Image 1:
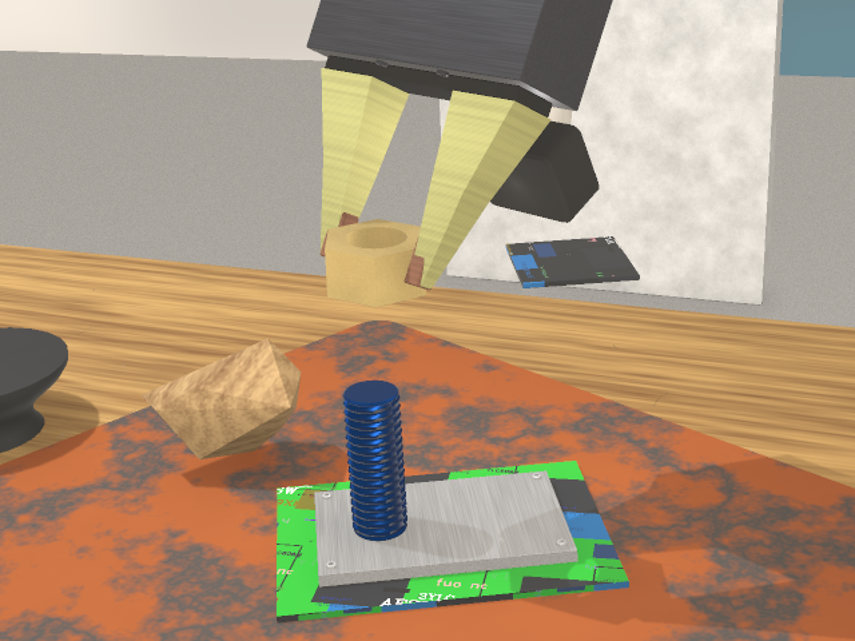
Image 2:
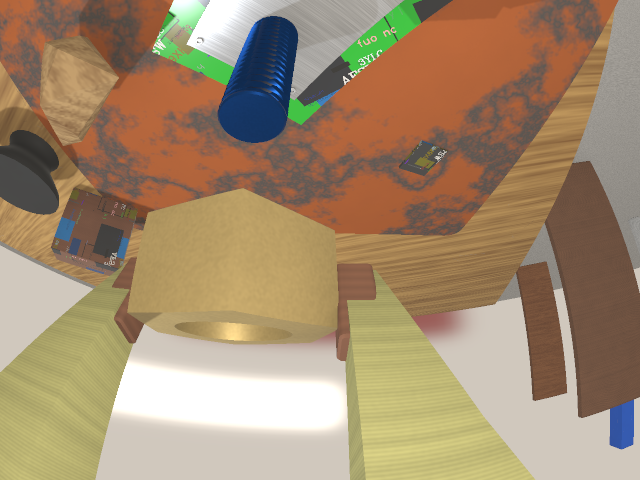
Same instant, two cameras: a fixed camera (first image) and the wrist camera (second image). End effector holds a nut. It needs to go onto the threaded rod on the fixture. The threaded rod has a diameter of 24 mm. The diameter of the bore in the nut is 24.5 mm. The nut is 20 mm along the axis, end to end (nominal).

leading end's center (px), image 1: [377, 286]
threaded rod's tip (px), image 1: [370, 391]
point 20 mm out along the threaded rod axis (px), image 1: [367, 346]
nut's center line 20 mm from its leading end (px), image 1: [375, 238]
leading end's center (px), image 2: [239, 243]
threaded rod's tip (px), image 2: [251, 120]
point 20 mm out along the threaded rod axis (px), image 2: [241, 166]
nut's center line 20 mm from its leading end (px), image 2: [233, 331]
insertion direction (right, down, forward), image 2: [0.01, -0.90, 0.44]
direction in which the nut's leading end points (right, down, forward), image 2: [-0.03, -0.90, 0.44]
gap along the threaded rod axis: 46.2 mm
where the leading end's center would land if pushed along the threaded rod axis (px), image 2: [262, 111]
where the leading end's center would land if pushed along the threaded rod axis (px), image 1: [384, 391]
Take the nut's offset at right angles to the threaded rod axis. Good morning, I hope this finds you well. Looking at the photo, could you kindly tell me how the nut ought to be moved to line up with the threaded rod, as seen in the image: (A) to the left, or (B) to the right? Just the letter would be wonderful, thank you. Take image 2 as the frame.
A
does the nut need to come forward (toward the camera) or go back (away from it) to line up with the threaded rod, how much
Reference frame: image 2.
back, 4.8 mm
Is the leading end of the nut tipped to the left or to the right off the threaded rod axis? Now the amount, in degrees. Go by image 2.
left, 2°
